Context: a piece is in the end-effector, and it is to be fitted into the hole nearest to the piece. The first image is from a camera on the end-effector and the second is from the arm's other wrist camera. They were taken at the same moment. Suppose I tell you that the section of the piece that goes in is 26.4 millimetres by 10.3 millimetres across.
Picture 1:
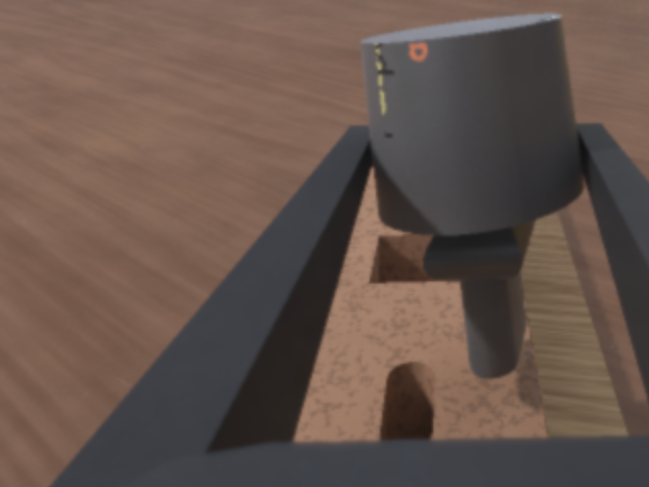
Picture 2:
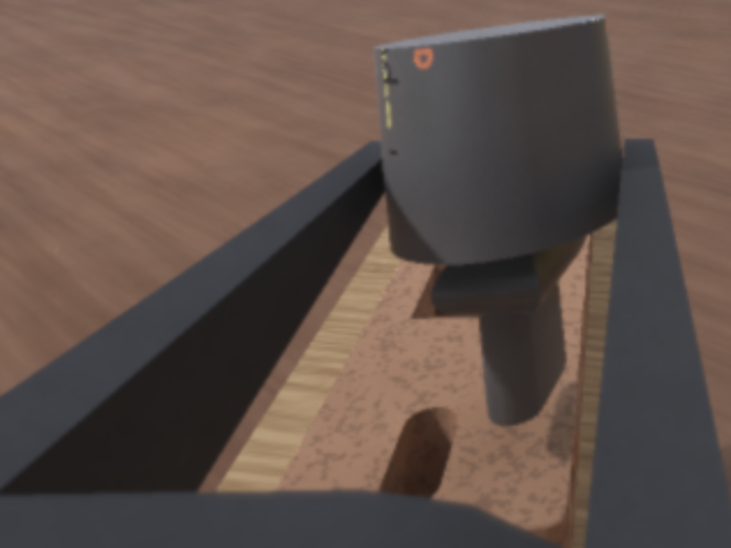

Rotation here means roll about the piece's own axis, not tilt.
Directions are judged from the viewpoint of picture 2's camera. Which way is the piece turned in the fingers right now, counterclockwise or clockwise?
clockwise
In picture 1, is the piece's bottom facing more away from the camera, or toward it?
away
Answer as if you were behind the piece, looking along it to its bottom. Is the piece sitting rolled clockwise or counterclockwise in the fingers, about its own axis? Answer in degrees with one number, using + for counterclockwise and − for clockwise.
-10.6
